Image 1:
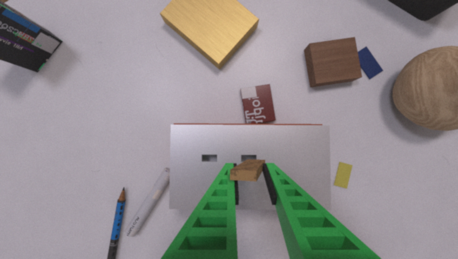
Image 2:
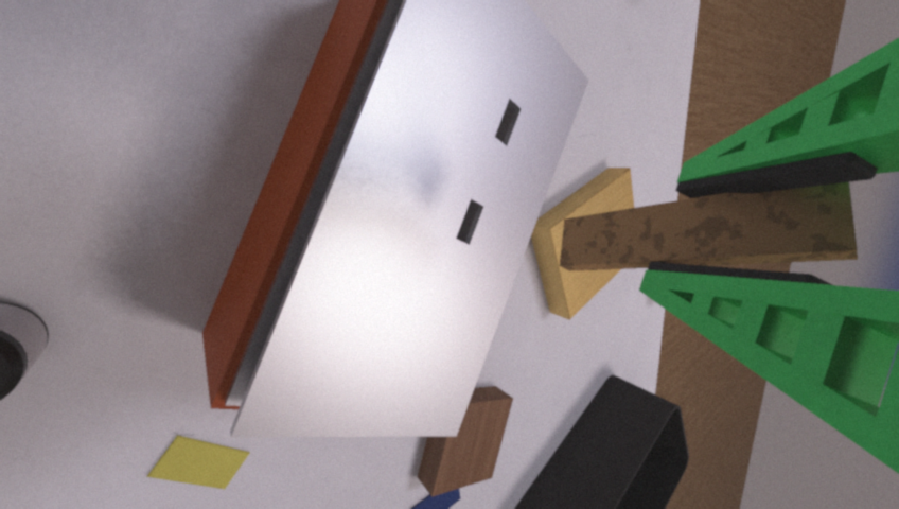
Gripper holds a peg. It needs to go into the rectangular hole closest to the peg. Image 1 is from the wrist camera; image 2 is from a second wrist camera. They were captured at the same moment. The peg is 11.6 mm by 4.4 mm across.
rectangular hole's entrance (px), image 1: [248, 158]
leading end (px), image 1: [256, 162]
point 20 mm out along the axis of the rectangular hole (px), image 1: [251, 161]
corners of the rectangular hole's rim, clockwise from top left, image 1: [241, 154], [256, 154], [256, 161], [241, 161]
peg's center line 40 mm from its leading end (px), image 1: [245, 173]
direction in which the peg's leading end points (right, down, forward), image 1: [0.27, 0.05, 0.96]
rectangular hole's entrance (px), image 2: [470, 222]
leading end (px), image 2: [566, 245]
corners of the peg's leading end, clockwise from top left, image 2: [564, 219], [573, 225], [569, 271], [559, 265]
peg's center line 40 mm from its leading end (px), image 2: [803, 221]
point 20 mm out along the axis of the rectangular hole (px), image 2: [517, 230]
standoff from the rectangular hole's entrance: 35.7 mm
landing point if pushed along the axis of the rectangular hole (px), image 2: [471, 226]
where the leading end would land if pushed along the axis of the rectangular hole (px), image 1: [250, 157]
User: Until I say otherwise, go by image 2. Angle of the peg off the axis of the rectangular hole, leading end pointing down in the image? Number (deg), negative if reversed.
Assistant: 15
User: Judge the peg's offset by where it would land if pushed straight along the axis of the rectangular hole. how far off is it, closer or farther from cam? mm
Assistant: farther, 0.8 mm
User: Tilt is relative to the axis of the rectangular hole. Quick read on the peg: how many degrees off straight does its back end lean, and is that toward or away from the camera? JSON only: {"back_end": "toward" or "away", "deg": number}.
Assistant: {"back_end": "away", "deg": 4}
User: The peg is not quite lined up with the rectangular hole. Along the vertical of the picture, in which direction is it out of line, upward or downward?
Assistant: Downward
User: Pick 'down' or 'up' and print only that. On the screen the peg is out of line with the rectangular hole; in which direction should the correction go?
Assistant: up
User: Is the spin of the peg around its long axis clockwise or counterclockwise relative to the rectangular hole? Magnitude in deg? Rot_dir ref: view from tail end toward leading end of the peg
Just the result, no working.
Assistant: 0 degrees
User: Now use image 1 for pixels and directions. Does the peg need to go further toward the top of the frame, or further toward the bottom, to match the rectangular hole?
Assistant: Further toward the bottom
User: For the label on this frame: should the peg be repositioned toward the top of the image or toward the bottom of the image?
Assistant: Bottom
